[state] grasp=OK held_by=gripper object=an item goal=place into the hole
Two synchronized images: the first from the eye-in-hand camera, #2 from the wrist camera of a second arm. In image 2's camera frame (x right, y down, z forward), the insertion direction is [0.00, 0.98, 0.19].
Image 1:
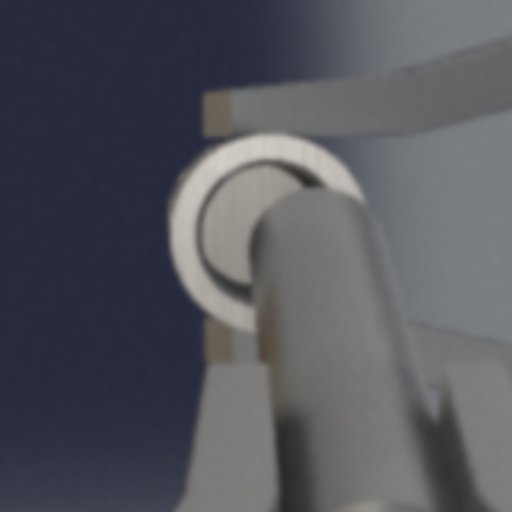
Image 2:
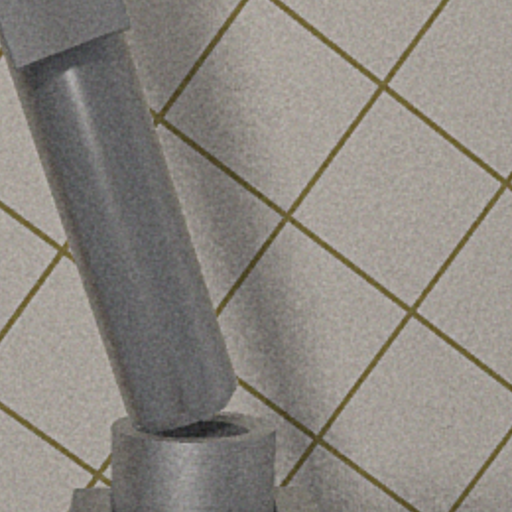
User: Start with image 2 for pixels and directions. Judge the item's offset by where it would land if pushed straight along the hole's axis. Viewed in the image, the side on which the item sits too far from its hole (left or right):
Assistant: Left
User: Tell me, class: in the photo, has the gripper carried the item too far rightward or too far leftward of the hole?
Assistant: It has carried it too far leftward.
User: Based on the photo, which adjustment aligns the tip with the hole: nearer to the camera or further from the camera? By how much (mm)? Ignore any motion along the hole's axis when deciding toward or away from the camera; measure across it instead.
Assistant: 4.8 mm further
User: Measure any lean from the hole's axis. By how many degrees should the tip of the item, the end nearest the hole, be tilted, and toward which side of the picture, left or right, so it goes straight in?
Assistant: 19° to the left
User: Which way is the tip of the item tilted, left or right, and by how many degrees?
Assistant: Right, 19 degrees
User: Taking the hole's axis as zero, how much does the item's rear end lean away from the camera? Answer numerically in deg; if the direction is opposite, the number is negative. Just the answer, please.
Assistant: -1
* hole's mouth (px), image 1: (270,234)
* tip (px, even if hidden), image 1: (315,245)
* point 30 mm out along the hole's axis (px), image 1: (288,247)
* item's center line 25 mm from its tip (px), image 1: (333,340)
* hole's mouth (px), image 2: (193,425)
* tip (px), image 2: (188,415)
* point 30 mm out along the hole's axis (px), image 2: (196,194)
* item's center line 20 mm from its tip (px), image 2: (138,266)
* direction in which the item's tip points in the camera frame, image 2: [0.32, 0.93, 0.19]
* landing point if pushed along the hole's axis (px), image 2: (188,432)
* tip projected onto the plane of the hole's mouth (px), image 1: (313,244)
